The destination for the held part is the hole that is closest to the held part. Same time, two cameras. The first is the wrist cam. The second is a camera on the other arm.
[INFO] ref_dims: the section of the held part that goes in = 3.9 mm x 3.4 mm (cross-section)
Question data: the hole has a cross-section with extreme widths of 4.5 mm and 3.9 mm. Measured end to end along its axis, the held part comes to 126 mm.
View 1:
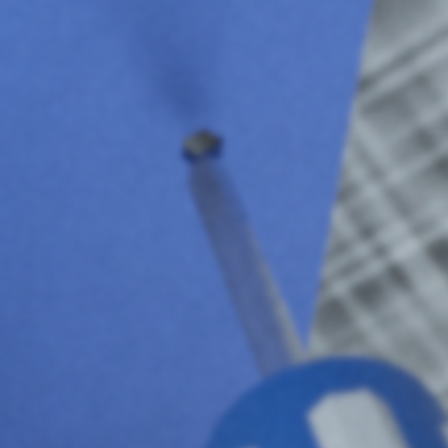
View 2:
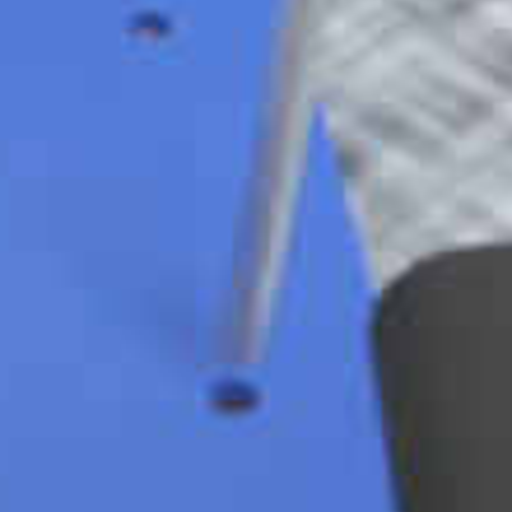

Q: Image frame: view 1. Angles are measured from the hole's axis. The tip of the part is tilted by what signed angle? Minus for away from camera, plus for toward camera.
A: -7°

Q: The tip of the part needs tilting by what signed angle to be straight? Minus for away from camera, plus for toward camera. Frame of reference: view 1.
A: +7°

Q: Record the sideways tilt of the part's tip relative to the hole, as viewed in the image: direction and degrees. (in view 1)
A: Left, 6°

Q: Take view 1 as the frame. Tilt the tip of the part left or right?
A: Right
